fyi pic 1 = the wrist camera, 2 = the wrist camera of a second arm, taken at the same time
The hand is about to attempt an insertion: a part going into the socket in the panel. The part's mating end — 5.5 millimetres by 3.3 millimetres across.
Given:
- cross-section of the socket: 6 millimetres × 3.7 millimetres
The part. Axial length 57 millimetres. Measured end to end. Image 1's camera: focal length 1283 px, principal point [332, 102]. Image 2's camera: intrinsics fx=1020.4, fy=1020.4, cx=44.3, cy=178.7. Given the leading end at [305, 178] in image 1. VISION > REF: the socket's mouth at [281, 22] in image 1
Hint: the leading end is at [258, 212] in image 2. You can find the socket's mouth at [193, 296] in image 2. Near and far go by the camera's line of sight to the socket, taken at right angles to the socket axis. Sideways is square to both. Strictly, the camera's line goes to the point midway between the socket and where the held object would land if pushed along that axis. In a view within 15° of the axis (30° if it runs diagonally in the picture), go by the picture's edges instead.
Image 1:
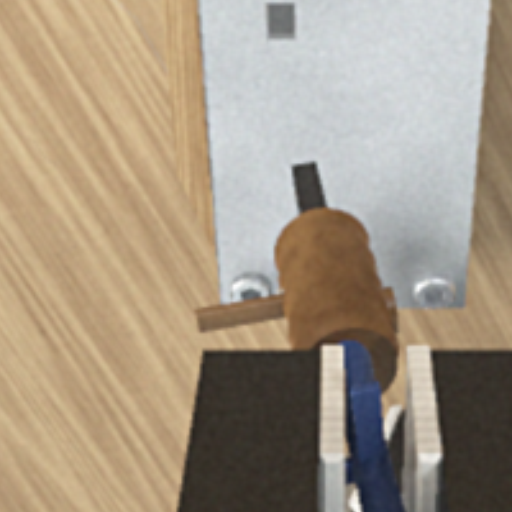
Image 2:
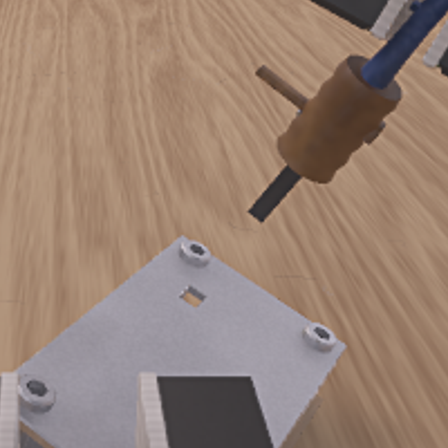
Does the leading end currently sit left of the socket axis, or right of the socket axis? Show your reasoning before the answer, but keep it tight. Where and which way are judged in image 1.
Leading end at [305, 178], socket at [281, 22]
Gap along the axis ≈ 26.7 mm
Pushed straight in, it lands at [308, 60]
Its miss has a component of 29.1 px right
Scale that way ≈ 6.99 px/mm
Offset = 29.1 / 6.99 = 4.2 mm
Answer: right

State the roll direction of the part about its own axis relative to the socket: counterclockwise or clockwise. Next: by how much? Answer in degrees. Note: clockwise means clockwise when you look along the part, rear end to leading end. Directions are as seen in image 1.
5° counterclockwise

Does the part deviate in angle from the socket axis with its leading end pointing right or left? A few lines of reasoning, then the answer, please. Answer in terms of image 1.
Leading end at [305, 178]
30 mm back along its center line: [345, 352]
If it were straight, that would be at [300, 355]
The difference has a component of 45.0 px right
At about 9.16 px/mm, that's 45.0 / 9.16 = 4.9 mm
Its rear end leans asin(4.9 / 30) = 9° that way, so its leading end points left
Answer: left

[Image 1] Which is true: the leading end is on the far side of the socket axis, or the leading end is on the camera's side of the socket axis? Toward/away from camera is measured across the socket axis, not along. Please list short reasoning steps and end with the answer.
Image 1: leading end at [305, 178], socket at [281, 22]
Image 2: leading end at [258, 212], socket at [193, 296]
Let g be the gap along the axis, d the offset away from image 1's camera, and s the offset to the right in image 1
s ≈ 4.2 mm
In image 1 it looks 19.6 mm out along the axis: 0.54 g + 0.84 d - 0.02 s = 19.6
In image 2 it looks 18.9 mm out along the axis: 0.85 g - 0.52 d - 0.11 s = 18.9
Solving: g = 26.6 mm, d = 6.3 mm
Answer: far side
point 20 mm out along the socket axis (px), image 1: [276, 107]
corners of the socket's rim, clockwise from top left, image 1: [267, 4], [293, 4], [294, 40], [268, 40]
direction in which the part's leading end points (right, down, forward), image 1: [-0.16, -0.59, 0.79]
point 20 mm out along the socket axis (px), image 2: [237, 218]
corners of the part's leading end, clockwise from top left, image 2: [255, 201], [270, 212], [261, 223], [247, 212]
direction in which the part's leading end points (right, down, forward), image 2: [-0.47, 0.70, 0.55]
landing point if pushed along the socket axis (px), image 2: [196, 320]

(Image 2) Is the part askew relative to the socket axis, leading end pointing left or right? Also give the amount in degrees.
9° left

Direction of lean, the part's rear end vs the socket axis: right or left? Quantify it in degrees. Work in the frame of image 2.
9° right
